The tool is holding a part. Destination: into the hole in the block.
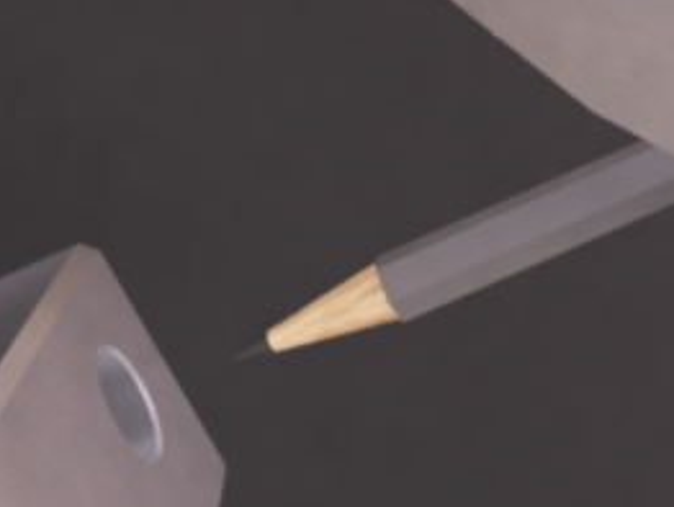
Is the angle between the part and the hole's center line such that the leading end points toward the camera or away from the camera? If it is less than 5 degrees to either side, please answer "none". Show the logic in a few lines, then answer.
If it were straight, the part would be seen about 77° from end-on
It's seen about 70° from end-on
Its tail end leans 77 - 70 = 7° toward the camera, so its leading end points away from the camera
=> away

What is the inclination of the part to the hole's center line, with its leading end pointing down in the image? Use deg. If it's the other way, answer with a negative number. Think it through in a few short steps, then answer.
Leading end at [233, 358]
50 mm back along its center line: [566, 212]
If it were straight, that would be at [562, 203]
The difference has a component of 8.7 px down in the image
At about 7.14 px/mm, that's 8.7 / 7.14 = 1.2 mm
Its tail end leans asin(1.2 / 50) = 1° that way, so its leading end points up in the image
=> -1

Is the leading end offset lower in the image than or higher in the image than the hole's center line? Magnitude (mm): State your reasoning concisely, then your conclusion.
Leading end at [233, 358], hole at [130, 403]
Gap along the axis ≈ 14.8 mm
Pushed straight in, it lands at [131, 406]
Its miss has a component of 3.3 px down in the image
Scale that way ≈ 7.34 px/mm
Offset = 3.3 / 7.34 = 0.4 mm
=> lower, 0.4 mm

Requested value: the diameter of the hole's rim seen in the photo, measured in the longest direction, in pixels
119 px

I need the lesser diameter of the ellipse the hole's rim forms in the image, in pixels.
39 px

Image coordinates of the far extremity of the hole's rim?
[147, 395]
